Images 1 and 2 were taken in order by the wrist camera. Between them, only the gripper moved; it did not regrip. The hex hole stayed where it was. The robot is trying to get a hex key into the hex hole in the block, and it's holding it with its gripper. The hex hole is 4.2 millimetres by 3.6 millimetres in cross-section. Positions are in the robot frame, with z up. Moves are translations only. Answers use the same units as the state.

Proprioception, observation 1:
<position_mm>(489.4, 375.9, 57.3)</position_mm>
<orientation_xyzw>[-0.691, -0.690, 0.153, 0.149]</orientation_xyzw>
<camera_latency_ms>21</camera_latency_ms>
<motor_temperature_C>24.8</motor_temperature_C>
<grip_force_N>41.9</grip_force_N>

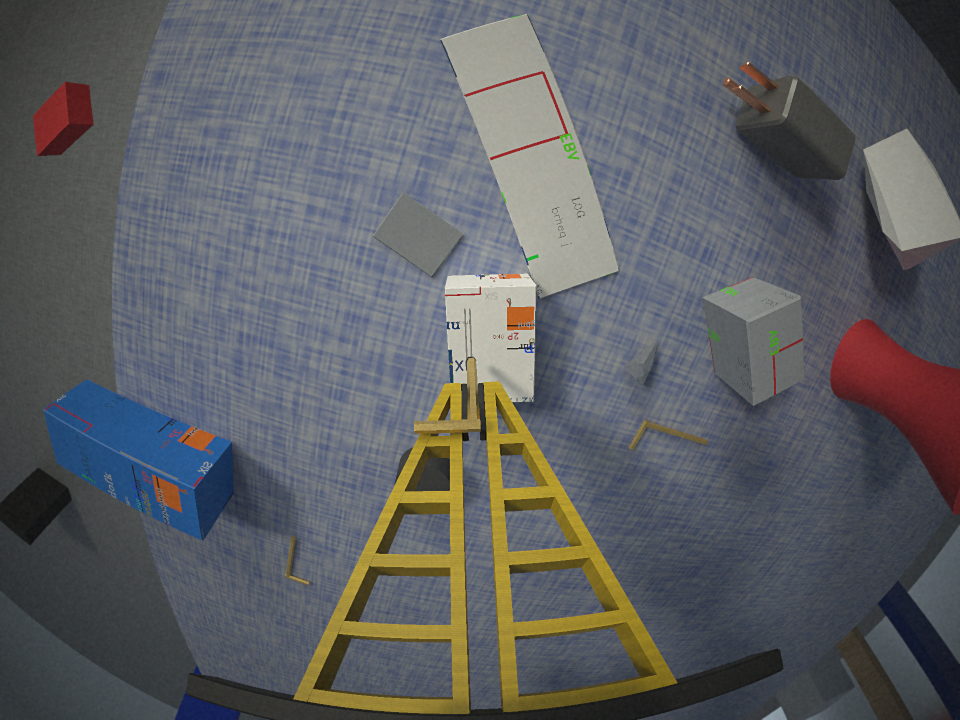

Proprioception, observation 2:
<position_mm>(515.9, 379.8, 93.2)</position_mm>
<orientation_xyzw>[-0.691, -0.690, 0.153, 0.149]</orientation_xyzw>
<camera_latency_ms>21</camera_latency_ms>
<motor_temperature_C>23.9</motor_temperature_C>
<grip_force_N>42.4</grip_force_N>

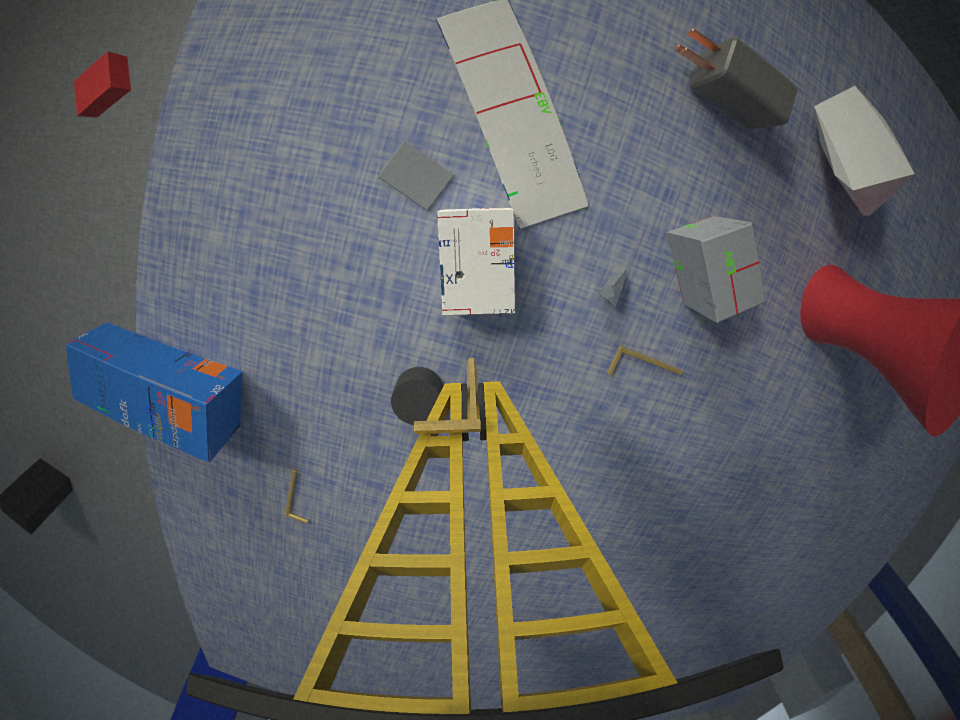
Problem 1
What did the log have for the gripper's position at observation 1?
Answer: (489.4, 375.9, 57.3)
